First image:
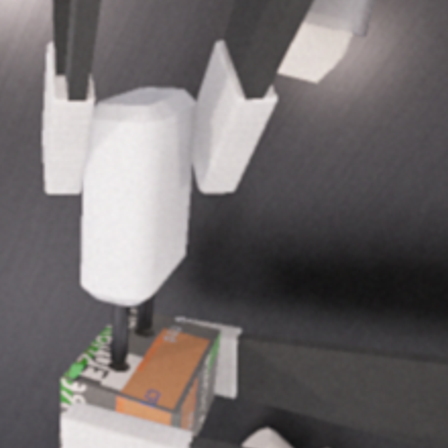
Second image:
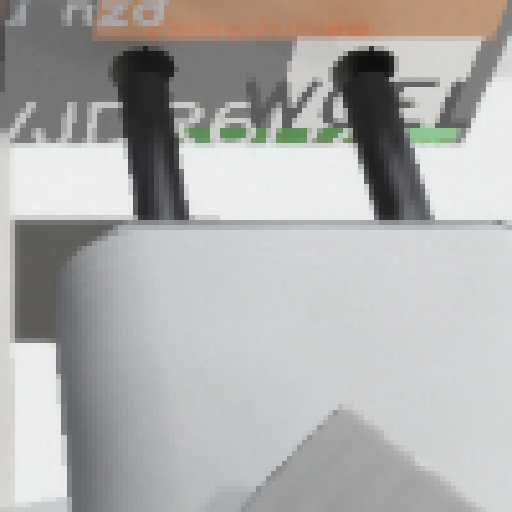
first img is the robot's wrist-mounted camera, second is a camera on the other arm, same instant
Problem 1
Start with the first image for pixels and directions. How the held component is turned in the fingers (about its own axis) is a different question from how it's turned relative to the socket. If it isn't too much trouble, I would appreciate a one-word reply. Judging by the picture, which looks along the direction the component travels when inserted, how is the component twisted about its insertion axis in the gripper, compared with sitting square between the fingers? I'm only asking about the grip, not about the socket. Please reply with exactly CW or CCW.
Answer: CW
